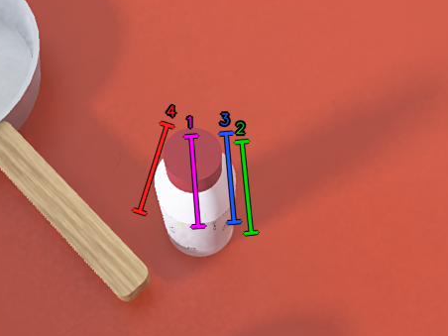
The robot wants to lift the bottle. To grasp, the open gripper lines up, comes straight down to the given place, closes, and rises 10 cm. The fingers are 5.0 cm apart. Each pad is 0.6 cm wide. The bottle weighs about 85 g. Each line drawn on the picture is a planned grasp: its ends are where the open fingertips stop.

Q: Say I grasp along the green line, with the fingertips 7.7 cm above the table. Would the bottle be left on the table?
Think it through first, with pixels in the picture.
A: Open fingertips: [241, 141] and [251, 233]
Way in: clear.
Between the pads: nothing. They close 0.5 cm to the side of it.
Answer: Yes
